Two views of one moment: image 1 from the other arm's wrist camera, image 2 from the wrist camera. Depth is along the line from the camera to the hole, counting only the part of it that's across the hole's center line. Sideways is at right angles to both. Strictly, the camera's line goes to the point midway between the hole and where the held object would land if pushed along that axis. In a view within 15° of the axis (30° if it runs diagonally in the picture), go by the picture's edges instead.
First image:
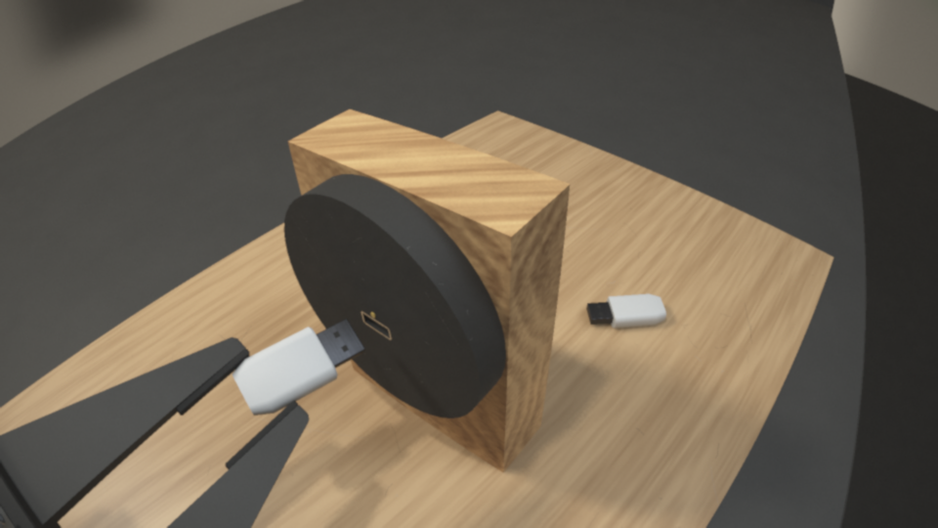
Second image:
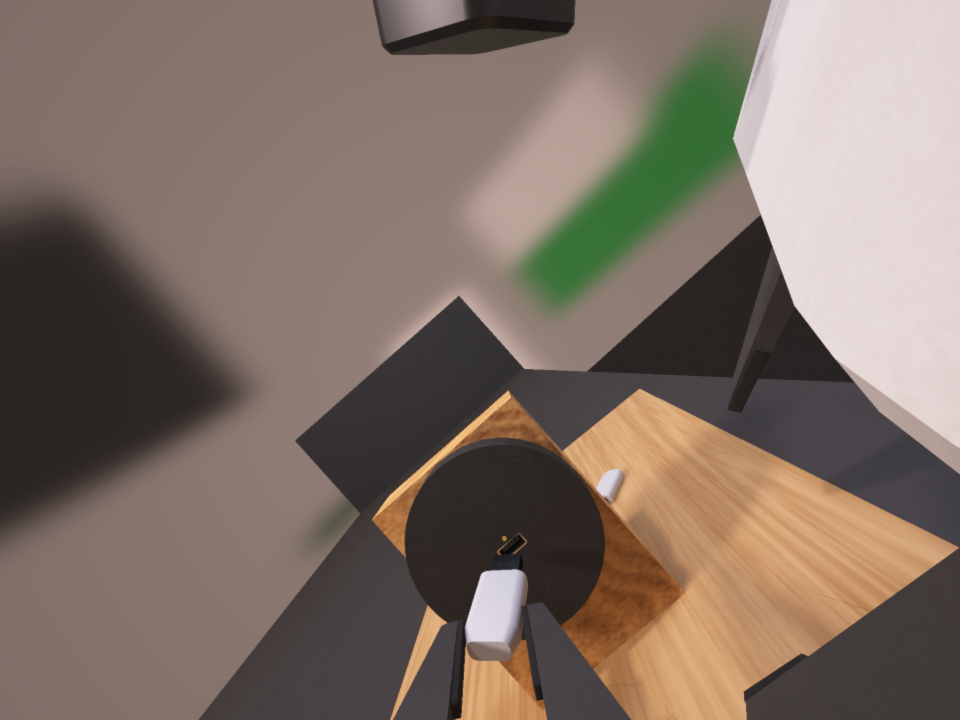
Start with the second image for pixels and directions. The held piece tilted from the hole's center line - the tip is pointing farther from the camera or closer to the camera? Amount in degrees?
7° closer
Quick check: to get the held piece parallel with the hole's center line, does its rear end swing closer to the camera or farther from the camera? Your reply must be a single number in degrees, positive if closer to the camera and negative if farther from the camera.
7
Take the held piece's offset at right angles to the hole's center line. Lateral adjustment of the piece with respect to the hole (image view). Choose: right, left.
Right
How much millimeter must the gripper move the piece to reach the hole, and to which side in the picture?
1.9 mm to the right
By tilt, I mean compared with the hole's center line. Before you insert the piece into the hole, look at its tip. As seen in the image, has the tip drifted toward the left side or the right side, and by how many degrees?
The right side, 12 degrees
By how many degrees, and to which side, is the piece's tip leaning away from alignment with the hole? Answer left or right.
12 degrees, right
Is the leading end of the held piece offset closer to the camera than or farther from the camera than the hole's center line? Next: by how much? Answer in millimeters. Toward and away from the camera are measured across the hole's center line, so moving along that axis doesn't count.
0.6 mm farther
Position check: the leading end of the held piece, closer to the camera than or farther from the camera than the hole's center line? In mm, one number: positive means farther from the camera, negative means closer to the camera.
0.6
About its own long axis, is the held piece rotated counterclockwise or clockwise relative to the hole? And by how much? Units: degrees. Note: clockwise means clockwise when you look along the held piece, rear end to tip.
29° clockwise
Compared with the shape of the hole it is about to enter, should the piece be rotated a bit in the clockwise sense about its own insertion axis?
No
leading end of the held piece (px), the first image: (355, 335)
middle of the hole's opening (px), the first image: (376, 325)
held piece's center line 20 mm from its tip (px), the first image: (302, 363)
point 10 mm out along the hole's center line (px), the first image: (354, 343)
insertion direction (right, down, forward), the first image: [0.62, -0.54, 0.58]
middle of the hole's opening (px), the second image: (512, 546)
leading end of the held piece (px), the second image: (508, 558)
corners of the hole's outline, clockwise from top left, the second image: (498, 551), (518, 534), (526, 542), (505, 559)
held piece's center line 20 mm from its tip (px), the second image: (500, 596)
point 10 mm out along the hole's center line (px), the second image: (513, 560)
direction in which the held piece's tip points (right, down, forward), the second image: [0.22, -0.16, 0.96]
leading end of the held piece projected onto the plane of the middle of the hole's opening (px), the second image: (508, 548)
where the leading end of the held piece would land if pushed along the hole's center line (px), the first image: (371, 321)
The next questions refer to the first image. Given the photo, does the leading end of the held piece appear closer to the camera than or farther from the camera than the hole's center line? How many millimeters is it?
0.7 mm farther
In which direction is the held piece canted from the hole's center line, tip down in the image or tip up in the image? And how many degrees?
12° down
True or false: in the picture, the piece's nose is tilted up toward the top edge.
False
